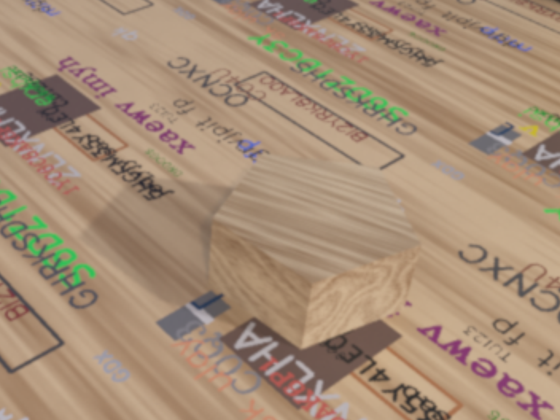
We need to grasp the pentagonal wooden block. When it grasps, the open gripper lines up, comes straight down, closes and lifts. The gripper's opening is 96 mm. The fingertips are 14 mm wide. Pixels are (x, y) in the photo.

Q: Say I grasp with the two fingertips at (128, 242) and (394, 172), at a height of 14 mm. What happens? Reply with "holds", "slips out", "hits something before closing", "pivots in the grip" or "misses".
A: slips out
